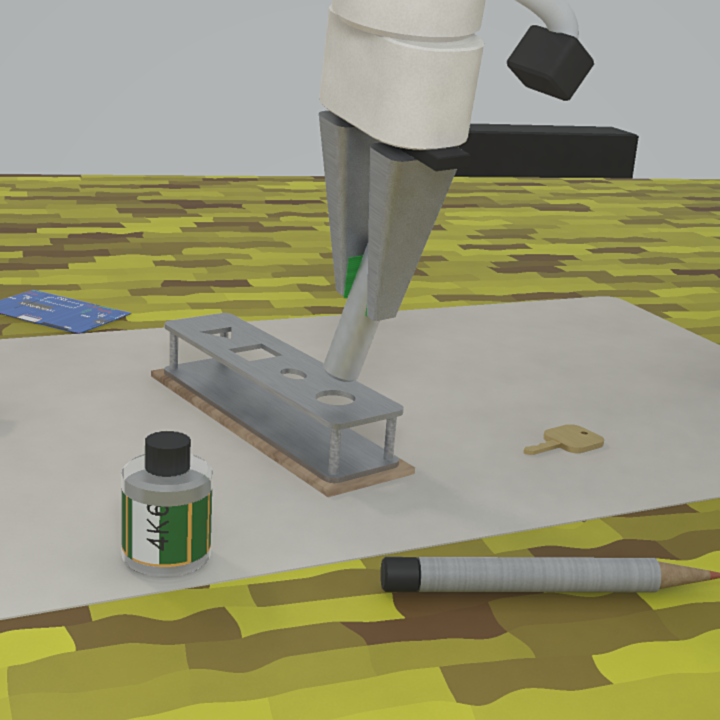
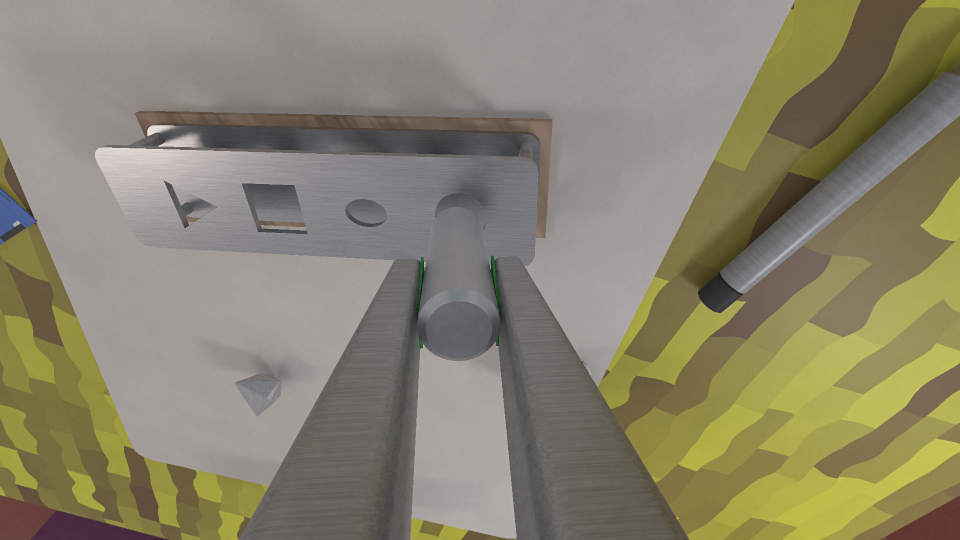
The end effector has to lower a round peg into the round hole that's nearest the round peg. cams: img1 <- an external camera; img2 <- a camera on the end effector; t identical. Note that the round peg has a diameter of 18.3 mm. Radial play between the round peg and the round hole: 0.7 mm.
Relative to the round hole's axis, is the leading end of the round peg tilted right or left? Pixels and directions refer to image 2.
left
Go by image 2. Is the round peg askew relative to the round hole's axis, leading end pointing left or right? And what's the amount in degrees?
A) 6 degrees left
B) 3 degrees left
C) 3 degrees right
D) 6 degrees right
A
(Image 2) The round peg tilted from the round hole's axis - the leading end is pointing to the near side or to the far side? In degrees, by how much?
far side, 14 degrees
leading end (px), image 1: [339, 374]
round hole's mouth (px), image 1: [335, 397]
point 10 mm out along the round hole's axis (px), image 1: [336, 378]
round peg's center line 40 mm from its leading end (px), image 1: [366, 301]
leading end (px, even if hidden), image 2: [456, 230]
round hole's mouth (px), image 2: [460, 217]
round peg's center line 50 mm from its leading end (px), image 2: [458, 292]
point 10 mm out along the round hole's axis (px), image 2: [455, 230]
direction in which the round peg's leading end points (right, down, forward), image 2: [-0.07, -0.39, 0.92]
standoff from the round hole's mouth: 12 mm
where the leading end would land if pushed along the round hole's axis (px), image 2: [462, 215]
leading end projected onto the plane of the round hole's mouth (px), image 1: [337, 397]
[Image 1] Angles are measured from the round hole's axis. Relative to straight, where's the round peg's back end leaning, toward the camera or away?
It's leaning toward the camera.
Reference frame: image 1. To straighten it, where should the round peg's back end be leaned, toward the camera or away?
It should be leaned away from the camera.
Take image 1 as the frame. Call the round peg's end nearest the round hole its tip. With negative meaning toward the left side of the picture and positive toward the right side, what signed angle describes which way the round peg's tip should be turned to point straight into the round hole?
+15°
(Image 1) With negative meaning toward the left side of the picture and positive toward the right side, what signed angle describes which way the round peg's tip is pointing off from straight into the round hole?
-15°
